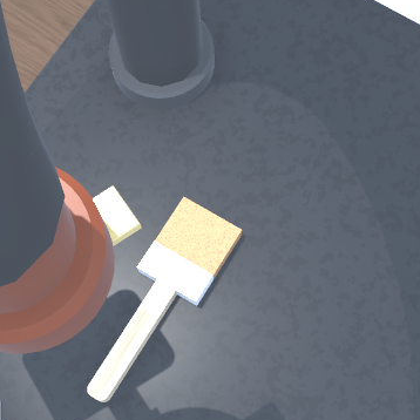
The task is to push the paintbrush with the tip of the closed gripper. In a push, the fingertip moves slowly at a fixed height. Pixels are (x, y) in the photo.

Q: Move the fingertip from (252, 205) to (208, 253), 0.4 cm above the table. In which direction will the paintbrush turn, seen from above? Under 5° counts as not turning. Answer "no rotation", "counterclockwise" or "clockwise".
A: no rotation
